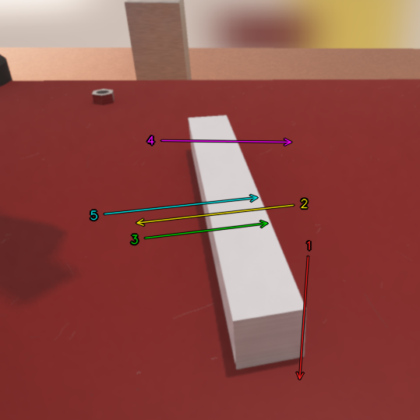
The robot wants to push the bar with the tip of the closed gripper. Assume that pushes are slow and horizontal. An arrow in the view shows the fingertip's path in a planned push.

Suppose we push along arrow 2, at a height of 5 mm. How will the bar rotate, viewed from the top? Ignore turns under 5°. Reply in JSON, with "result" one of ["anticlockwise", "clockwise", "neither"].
{"result": "anticlockwise"}
